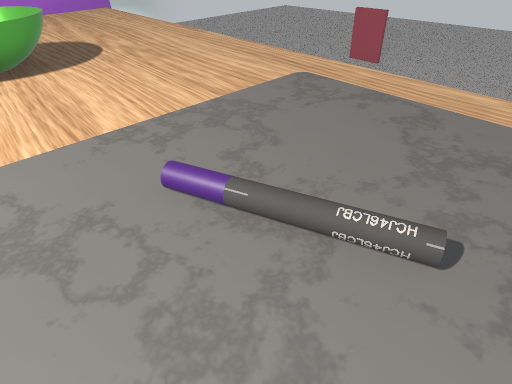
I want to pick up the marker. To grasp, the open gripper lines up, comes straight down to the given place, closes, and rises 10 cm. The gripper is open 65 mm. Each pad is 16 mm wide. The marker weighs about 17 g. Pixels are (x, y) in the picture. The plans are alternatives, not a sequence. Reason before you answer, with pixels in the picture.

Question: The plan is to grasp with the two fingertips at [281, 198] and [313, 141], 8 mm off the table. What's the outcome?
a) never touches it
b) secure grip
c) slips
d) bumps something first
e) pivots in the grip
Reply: Way in: a finger hits the marker at [270, 189].
Answer: d

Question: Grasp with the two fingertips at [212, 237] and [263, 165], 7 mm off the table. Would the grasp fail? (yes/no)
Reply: Way in: clear.
The fingers overlap it by 9 mm from their tips.
Width at the pads: 16 mm
Once gripped, the pads press on it head-on.
Weight: about 17 g
Center of mass: [283, 205], 25 mm horizontally from the middle of where it's gripped
The pads can hold that.
Answer: no

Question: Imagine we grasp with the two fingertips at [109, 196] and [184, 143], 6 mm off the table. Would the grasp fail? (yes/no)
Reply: Way in: clear.
Between the pads: nothing. They close 10 mm to the side of it.
Answer: yes
